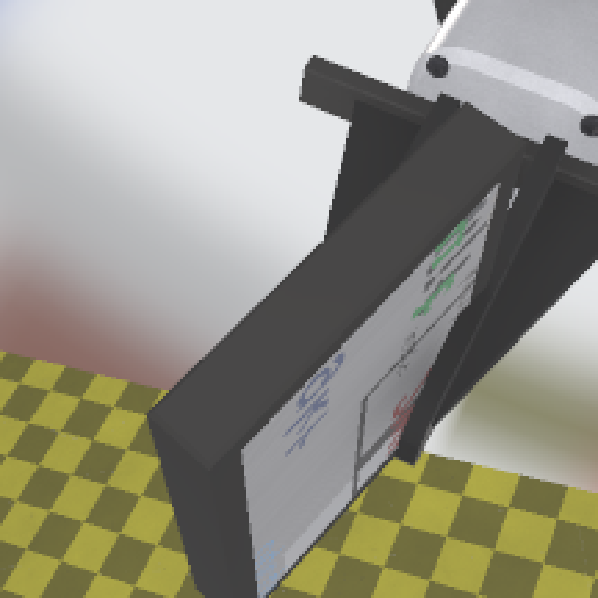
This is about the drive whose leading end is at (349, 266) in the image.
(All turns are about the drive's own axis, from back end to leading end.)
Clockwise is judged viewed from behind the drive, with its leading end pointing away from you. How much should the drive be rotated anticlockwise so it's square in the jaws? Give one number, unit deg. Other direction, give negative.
-16
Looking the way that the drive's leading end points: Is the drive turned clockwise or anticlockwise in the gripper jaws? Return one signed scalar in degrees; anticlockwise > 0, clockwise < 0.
16
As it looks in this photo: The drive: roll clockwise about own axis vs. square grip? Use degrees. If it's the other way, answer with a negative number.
16
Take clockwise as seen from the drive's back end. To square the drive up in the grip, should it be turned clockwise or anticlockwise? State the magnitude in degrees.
clockwise, 16 deg
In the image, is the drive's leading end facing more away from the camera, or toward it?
toward
